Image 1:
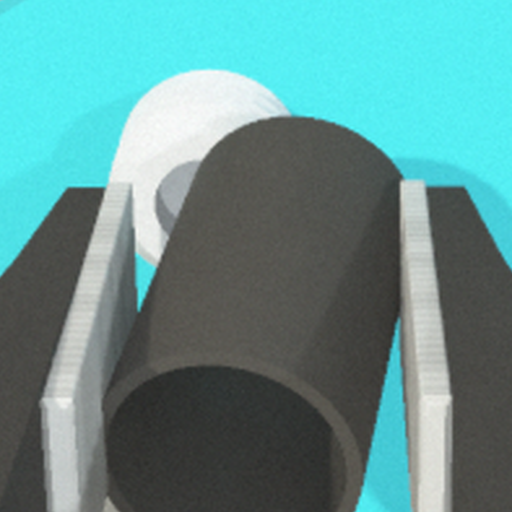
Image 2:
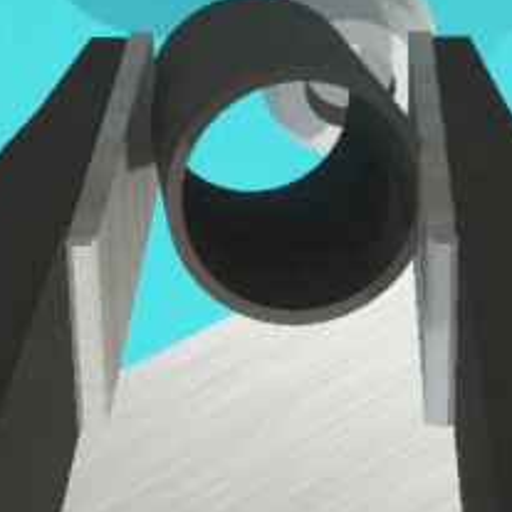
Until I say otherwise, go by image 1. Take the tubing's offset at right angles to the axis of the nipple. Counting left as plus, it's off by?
-9 mm

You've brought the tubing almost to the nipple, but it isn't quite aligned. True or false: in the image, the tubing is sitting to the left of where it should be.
False

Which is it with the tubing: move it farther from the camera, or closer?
Move it farther from the camera, 1 mm.

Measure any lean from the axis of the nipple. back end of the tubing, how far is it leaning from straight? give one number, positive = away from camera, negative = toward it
+12°

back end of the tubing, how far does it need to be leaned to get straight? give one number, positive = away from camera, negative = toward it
-12°

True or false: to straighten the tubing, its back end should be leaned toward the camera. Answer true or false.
true

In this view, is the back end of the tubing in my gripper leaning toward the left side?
Yes
